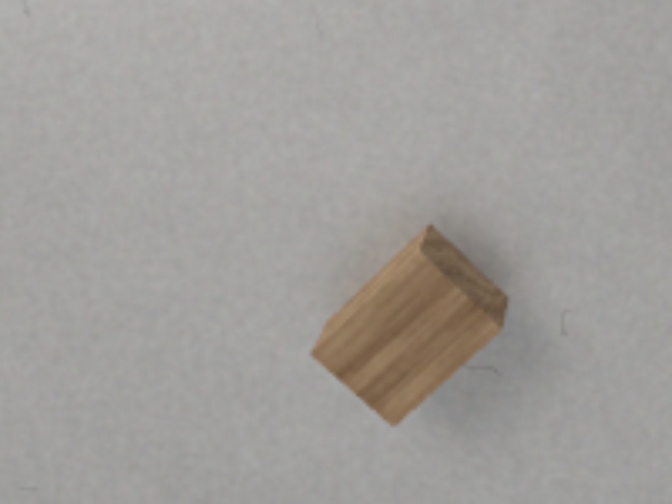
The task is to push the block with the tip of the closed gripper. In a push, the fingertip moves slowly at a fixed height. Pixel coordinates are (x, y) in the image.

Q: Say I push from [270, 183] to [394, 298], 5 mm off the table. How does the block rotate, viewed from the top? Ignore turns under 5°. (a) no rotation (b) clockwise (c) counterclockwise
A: a
